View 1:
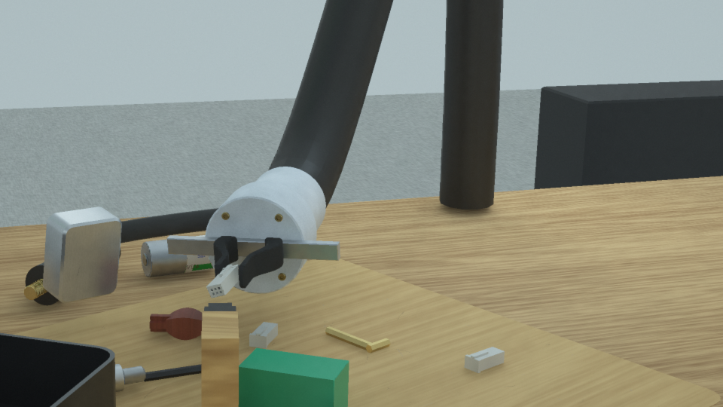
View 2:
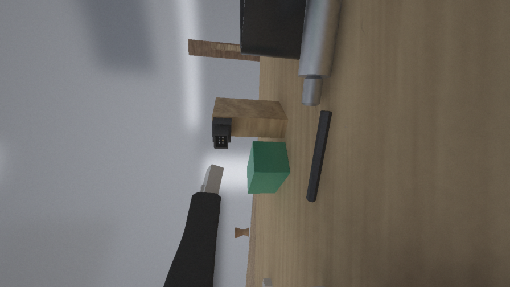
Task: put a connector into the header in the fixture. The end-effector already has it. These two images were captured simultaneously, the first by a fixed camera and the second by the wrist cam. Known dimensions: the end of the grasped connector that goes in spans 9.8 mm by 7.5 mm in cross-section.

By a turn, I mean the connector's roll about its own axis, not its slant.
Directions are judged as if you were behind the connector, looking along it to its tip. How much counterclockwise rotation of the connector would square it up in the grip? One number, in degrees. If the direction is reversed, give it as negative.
+19
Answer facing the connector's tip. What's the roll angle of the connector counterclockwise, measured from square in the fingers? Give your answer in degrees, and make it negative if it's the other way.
+19
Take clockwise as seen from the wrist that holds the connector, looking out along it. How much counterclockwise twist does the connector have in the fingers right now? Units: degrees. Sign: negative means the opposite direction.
-19
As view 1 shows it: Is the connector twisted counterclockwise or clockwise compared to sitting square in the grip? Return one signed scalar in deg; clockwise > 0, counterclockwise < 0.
-19
